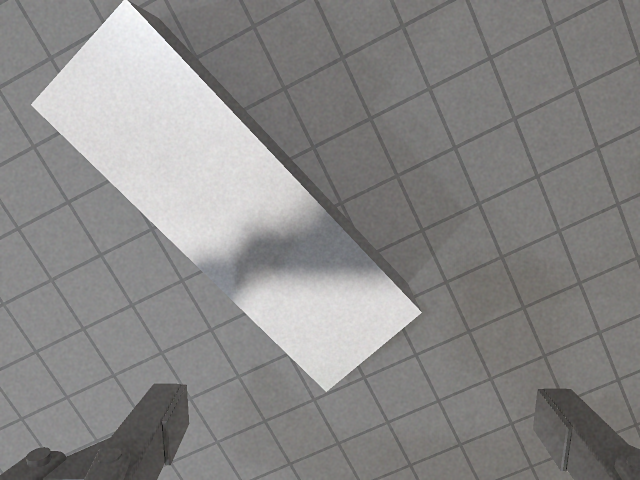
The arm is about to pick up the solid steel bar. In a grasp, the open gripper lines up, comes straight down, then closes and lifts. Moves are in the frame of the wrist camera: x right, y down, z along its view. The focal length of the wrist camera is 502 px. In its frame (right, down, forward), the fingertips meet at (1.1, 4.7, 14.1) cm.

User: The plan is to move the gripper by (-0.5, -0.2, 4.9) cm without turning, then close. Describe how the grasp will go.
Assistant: It slips out as the fingers close.

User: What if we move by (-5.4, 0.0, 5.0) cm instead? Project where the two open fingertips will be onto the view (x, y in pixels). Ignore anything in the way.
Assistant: (80, 361) and (336, 364)
